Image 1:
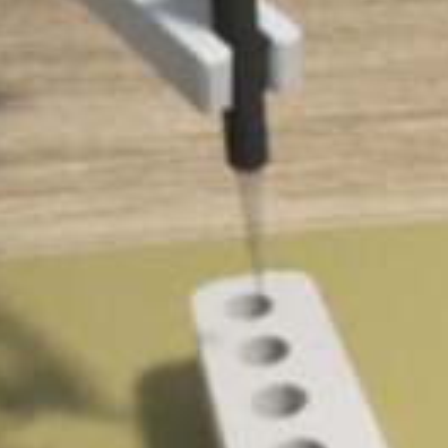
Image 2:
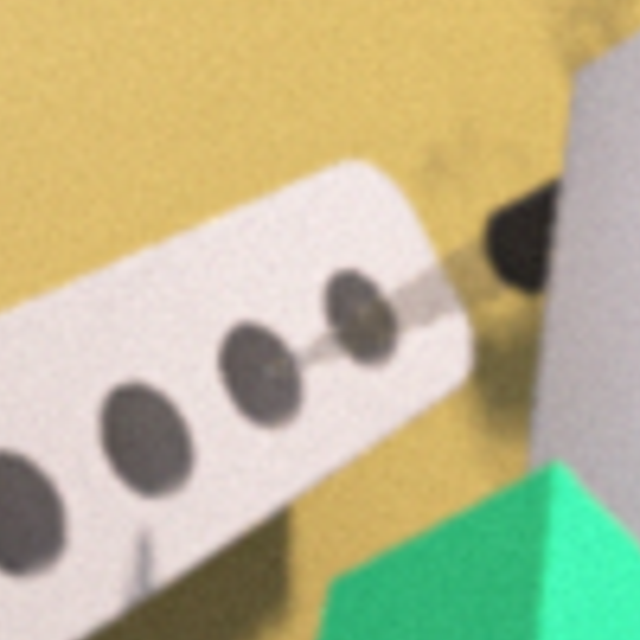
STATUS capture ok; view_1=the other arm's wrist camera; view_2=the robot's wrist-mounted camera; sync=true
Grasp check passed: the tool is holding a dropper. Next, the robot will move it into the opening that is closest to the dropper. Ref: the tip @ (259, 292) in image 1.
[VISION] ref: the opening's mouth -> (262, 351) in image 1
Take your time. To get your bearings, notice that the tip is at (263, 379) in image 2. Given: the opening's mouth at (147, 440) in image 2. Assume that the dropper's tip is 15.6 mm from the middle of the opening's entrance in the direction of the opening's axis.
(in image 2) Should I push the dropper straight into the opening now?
No. Swing the dropper's tail end 2 degrees toward the bottom of the picture and 4 degrees toward the viewer, pivoting on its tip. Then push it straight in.
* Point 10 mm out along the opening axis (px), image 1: (256, 311)
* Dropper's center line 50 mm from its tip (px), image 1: (239, 58)
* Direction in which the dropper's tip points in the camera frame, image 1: [-0.02, 0.77, 0.64]
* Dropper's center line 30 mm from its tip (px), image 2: (515, 253)
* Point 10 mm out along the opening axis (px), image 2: (215, 412)
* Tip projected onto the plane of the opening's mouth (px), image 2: (155, 425)
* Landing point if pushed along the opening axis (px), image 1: (268, 354)
